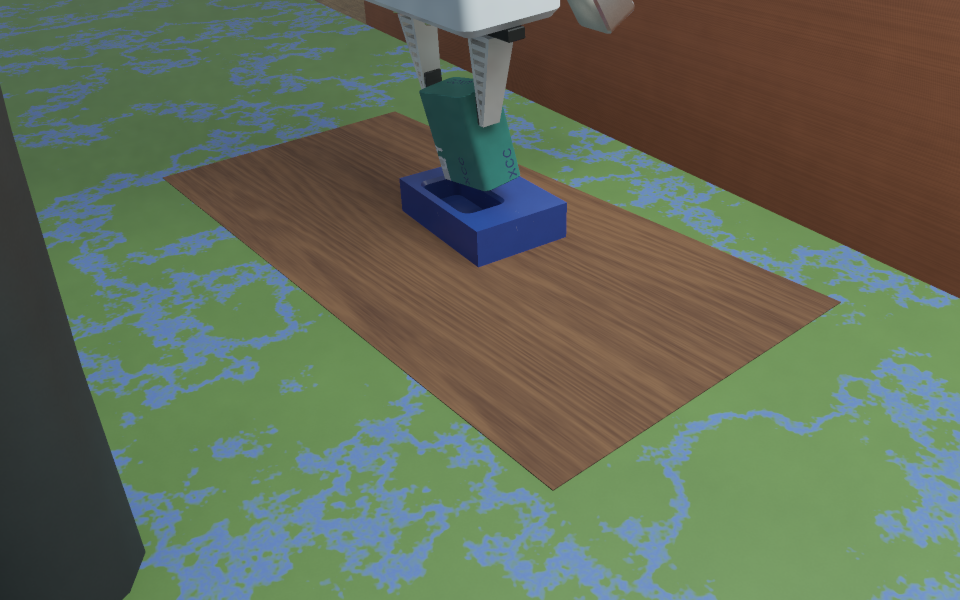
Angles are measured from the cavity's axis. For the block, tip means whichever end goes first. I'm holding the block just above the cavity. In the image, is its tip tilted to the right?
Yes
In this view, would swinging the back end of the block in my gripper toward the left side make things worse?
Yes
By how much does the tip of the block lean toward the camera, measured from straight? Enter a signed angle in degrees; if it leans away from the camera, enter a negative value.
4°
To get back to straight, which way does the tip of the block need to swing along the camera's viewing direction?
Away from the camera
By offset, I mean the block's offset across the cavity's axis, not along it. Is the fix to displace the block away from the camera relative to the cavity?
Yes
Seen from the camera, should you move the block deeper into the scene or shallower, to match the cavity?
Deeper
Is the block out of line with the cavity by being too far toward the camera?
Yes
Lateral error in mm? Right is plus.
12.3 mm
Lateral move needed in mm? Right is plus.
-12.3 mm
